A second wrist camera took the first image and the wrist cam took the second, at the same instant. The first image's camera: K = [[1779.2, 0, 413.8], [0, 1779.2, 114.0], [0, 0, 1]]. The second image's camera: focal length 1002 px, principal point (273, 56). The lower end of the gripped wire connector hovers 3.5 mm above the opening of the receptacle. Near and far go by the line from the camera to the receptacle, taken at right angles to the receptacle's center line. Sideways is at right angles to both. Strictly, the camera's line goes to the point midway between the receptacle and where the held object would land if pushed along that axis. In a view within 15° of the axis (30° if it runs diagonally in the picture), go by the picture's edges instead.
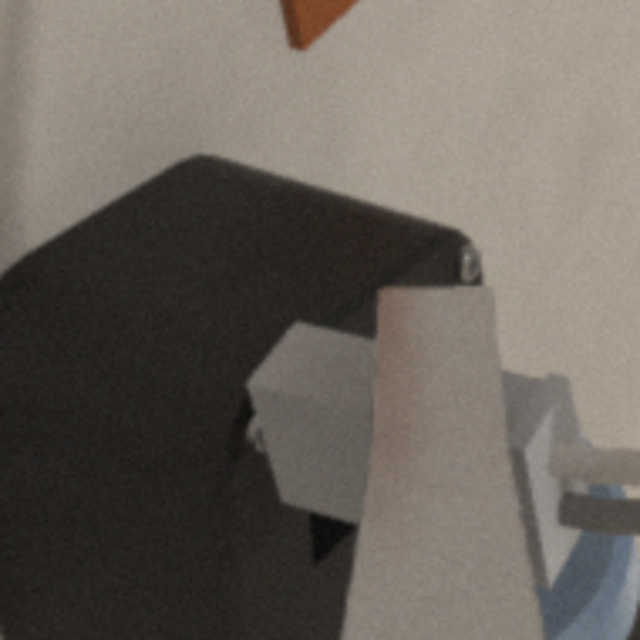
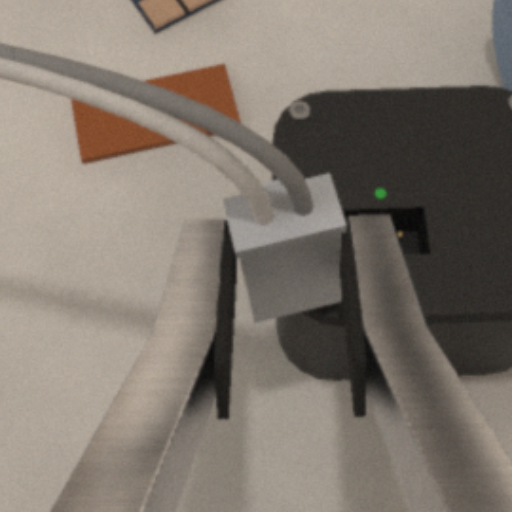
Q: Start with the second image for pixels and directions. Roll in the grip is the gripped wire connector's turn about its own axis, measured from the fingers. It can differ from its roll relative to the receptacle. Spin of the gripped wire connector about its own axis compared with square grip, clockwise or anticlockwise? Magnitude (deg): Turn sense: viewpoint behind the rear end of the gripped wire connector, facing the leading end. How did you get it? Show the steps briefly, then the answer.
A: Across its leading end, its midline runs from (248, 300) to (335, 279)
Square in the fingers, that would run from (247, 291) to (336, 288)
So it's rolled about 13° anticlockwise
=> Anticlockwise, 13°

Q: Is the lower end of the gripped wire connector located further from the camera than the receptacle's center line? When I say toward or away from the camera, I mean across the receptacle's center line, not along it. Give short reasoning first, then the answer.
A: The second image: leading end at (292, 289), receptacle at (384, 231)
The first image: leading end at (286, 411), receptacle at (335, 484)
Let g be the gap along the axis, d the offset away from the second image's camera, and s the offset to the right in the second image
s ≈ -14.1 mm
In the second image it looks -13.5 mm out along the axis: 0.4 g + 0.91 d + 0.09 s = -13.5
In the first image it looks -6.7 mm out along the axis: 0.88 g + 0.42 d + 0.25 s = -6.7
Solving: g = 3.6 mm, d = -15.0 mm
=> No

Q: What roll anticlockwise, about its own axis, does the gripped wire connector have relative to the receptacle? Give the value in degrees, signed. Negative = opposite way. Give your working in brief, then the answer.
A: Across its leading end, its midline runs from (248, 300) to (335, 279)
Matched to the receptacle, that would run from (247, 292) to (336, 287)
So it's rolled about 11° anticlockwise
=> 11

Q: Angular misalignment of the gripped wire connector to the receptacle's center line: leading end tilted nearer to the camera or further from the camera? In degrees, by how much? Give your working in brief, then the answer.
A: Leading end at (292, 289)
20 mm back along its center line: (286, 235)
If it were straight, that would be at (294, 244)
The difference has a component of 7.0 px further from the camera
At about 6.16 px/mm, that's 7.0 / 6.16 = 1.1 mm
Its rear end leans asin(1.1 / 20) = 3° that way, so its leading end points nearer to the camera
=> Nearer, 3°

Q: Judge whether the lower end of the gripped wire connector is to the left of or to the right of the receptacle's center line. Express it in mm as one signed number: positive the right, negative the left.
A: -14.1

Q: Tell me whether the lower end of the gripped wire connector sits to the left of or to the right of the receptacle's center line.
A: Left
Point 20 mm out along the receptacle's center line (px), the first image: (503, 553)
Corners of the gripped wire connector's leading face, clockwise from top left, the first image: (293, 321), (325, 438), (279, 501), (244, 382)
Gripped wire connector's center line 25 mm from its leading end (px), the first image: (530, 476)
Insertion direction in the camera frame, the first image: [-0.83, -0.23, 0.50]
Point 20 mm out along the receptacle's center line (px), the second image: (396, 182)
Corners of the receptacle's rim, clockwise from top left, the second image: (339, 209), (424, 206), (430, 253), (343, 256)
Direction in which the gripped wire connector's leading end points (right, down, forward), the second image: [0.06, 0.60, 0.80]
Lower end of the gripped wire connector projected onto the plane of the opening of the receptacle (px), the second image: (291, 296)
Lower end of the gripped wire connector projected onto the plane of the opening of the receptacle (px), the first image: (257, 400)

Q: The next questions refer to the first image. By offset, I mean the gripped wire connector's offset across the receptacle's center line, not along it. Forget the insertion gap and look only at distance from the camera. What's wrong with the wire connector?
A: Too close to the camera.

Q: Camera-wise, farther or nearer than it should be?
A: Nearer
